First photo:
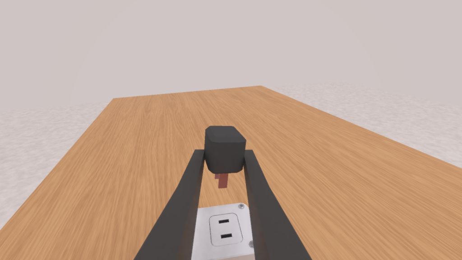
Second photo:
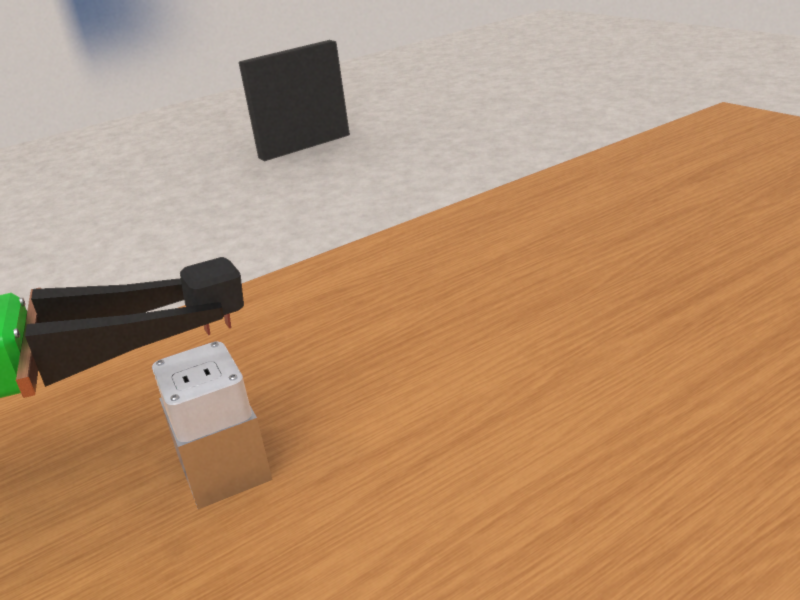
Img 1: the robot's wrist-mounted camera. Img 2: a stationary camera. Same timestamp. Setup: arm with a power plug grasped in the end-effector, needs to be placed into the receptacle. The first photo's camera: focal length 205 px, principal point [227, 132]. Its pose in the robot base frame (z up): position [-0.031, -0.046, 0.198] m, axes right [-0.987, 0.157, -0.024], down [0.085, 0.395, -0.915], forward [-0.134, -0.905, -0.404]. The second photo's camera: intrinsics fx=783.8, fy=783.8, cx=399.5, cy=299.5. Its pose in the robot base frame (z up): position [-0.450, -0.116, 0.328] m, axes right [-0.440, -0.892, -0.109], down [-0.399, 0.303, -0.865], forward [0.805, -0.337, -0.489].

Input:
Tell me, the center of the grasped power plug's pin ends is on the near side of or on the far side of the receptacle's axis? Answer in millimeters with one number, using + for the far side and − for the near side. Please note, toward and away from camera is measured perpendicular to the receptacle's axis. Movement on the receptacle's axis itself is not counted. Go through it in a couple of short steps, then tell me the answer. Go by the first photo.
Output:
The first photo: tip at [220, 183], receptacle at [225, 228]
The second photo: tip at [217, 329], receptacle at [196, 375]
Let g be the gap along the axis, d the offset away from the first photo's camera, and s the offset to the right in the first photo
s ≈ -1.9 mm
In the first photo it looks 30.7 mm out along the axis: 0.66 g + 0.75 d + 0.01 s = 30.7
In the second photo it looks 18.8 mm across the axis (right is positive): 1.0 d - 0.02 s = 18.8
Solving: g = 25.2 mm, d = 18.8 mm
So: 18.8
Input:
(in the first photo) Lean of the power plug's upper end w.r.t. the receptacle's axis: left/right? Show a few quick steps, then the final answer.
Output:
Tip at [220, 183]
30 mm back along its center line: [223, 145]
If it were straight, that would be at [218, 147]
The difference has a component of 5.1 px right
At about 1.44 px/mm, that's 5.1 / 1.44 = 3.5 mm
Its upper end leans asin(3.5 / 30) = 7° that way, so its tip points left
So: Right
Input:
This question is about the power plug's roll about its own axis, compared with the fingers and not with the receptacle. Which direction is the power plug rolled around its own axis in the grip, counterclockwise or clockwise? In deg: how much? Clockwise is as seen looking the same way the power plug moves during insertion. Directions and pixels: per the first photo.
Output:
14° counterclockwise
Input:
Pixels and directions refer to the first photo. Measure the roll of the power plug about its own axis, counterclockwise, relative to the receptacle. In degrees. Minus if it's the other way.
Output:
5
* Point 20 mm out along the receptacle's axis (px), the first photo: [224, 206]
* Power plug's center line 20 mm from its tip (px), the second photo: [214, 300]
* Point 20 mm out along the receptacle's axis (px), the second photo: [188, 347]
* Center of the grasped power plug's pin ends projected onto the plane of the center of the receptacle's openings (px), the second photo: [227, 365]
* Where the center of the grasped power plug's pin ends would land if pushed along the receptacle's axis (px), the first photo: [221, 208]
